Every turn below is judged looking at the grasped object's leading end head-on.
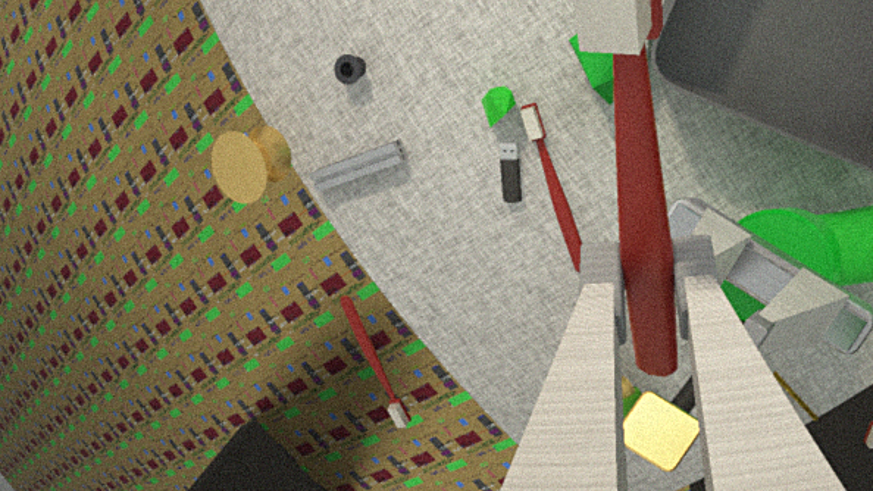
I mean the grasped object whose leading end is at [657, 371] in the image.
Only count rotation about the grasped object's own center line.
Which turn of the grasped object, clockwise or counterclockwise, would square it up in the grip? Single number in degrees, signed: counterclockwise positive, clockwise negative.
-15
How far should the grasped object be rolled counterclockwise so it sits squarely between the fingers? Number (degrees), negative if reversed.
-15
